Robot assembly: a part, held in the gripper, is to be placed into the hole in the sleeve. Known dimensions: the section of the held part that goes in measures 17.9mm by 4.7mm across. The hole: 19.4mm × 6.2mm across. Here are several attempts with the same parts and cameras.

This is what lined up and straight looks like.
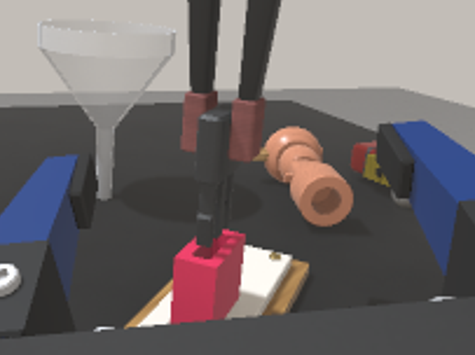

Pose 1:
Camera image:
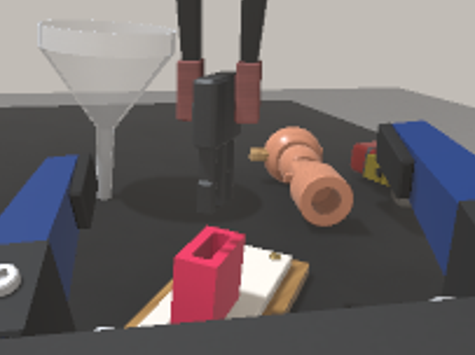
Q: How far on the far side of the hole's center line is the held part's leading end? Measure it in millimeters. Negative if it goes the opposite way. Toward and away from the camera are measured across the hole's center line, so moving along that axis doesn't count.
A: +2.9

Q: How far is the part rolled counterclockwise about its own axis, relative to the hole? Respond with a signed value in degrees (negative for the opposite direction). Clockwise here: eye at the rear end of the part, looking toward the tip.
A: -2.3

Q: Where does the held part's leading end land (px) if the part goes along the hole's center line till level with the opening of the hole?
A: [212, 241]

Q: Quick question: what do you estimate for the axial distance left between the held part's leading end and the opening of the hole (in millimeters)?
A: 12.0

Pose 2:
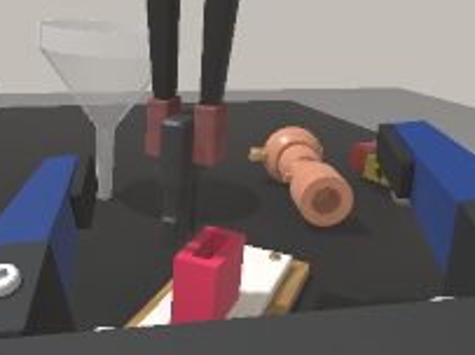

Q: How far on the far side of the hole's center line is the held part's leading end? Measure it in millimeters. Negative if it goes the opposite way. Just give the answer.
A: +2.8

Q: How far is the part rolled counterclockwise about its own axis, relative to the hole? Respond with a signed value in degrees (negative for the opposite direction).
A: 0.0

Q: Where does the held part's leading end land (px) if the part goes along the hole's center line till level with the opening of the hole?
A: [179, 238]

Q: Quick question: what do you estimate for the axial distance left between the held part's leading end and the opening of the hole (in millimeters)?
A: 0.2

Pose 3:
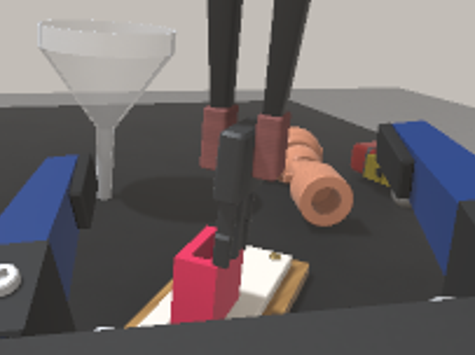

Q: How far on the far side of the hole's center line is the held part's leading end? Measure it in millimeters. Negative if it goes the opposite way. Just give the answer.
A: -8.9

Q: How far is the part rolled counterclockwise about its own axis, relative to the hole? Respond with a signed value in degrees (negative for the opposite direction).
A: -2.0

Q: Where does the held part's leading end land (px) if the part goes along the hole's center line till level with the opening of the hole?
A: [229, 260]

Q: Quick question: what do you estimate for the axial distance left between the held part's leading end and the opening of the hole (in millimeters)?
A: 1.3

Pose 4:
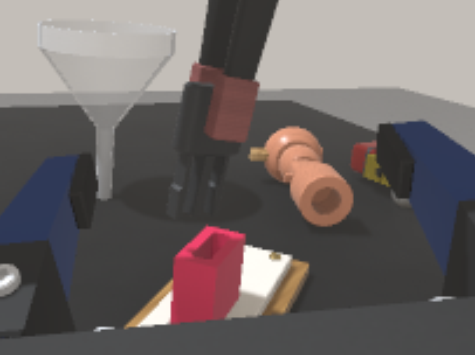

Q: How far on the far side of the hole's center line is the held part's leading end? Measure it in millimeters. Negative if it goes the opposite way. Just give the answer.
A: -1.1

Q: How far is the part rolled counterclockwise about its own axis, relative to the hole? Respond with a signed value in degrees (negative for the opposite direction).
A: -27.4

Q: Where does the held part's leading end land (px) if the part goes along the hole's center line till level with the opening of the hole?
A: [189, 245]

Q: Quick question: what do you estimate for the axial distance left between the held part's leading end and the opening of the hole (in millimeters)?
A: 9.8

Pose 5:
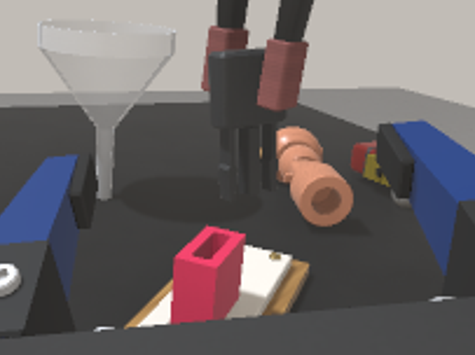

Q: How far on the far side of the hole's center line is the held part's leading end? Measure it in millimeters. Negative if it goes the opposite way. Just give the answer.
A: -10.1

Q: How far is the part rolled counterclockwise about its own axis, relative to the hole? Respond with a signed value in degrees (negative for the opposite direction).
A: -33.9

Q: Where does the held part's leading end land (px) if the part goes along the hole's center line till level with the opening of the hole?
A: [241, 263]

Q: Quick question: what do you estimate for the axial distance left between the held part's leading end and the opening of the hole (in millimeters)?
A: 21.1

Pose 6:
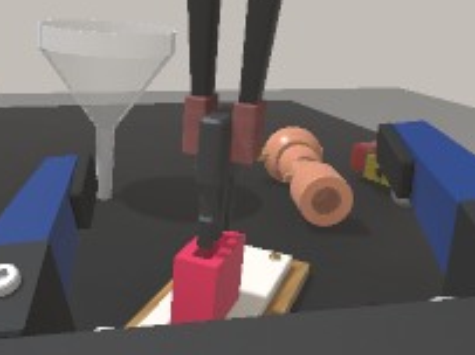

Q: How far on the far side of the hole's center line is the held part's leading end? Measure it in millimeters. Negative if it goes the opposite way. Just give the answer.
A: +0.4

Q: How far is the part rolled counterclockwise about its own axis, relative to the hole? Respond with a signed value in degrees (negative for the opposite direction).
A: 0.0

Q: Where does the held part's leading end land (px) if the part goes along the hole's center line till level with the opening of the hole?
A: [213, 244]

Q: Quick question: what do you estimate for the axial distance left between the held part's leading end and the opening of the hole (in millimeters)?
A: 2.3

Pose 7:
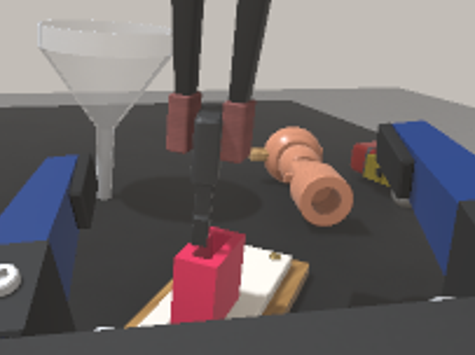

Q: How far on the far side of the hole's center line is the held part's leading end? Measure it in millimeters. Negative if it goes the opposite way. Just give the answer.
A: +3.0

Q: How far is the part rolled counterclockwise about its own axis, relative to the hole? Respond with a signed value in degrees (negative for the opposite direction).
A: +16.7

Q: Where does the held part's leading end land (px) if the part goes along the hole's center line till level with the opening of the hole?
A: [200, 240]

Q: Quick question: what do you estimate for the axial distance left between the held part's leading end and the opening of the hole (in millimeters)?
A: 1.7
